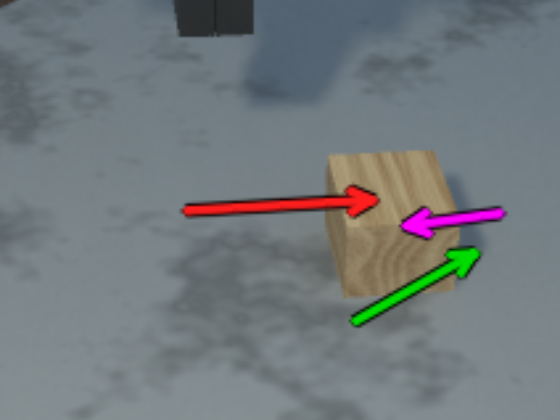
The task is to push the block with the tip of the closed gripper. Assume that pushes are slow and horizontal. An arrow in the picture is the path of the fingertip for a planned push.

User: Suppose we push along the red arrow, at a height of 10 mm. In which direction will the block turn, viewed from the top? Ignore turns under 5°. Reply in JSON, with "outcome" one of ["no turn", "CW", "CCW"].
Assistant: {"outcome": "CW"}
